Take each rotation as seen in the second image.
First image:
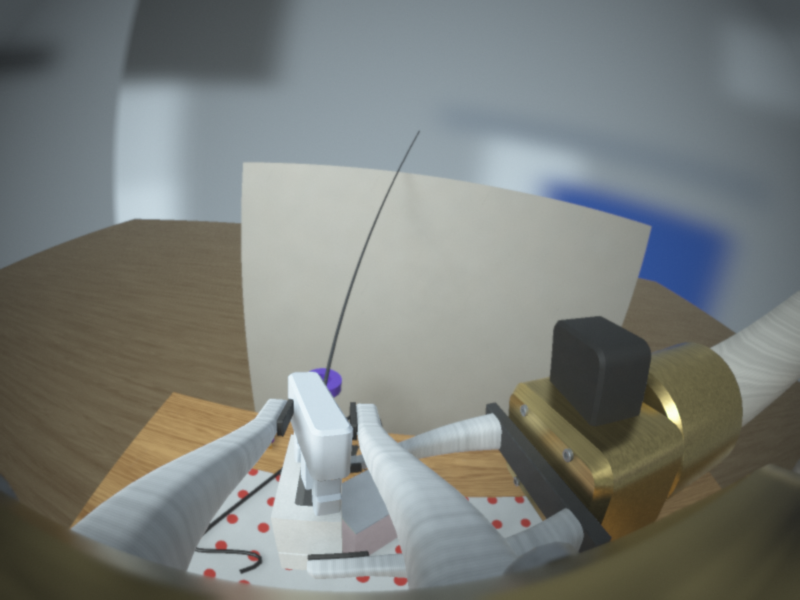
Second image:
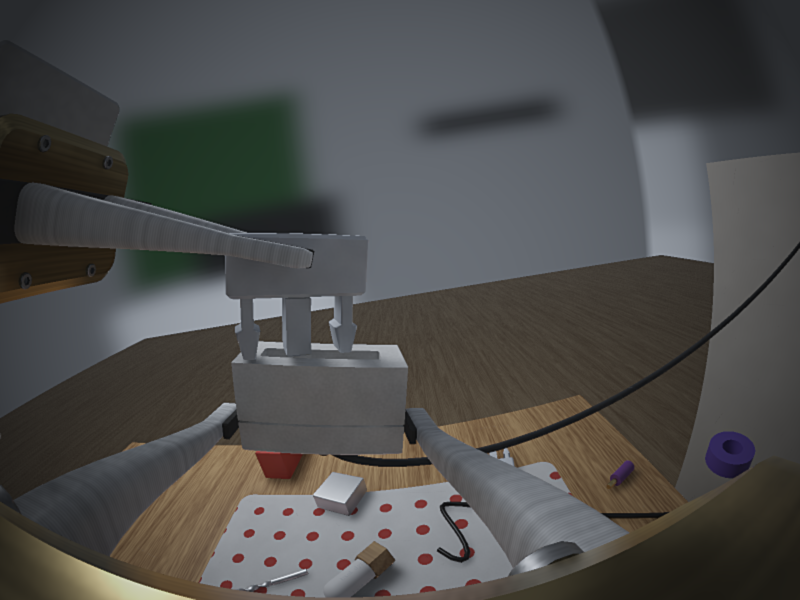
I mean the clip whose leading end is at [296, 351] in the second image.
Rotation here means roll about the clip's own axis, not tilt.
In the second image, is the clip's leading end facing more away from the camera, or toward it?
away
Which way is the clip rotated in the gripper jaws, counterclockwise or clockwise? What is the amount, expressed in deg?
counterclockwise, 19°
